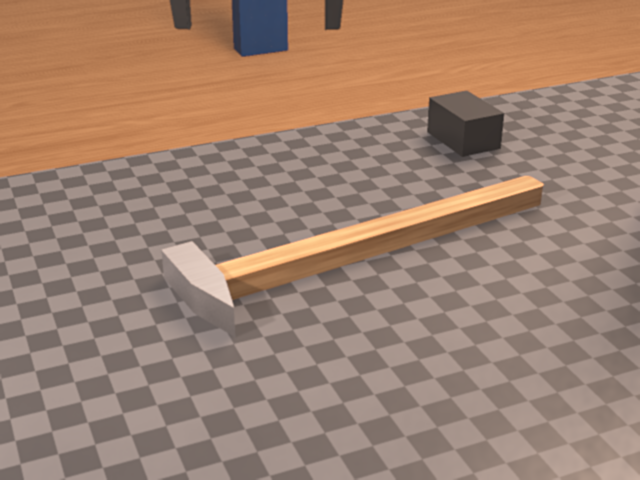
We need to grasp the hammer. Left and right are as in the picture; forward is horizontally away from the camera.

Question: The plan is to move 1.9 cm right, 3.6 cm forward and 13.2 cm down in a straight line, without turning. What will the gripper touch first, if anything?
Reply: Nothing
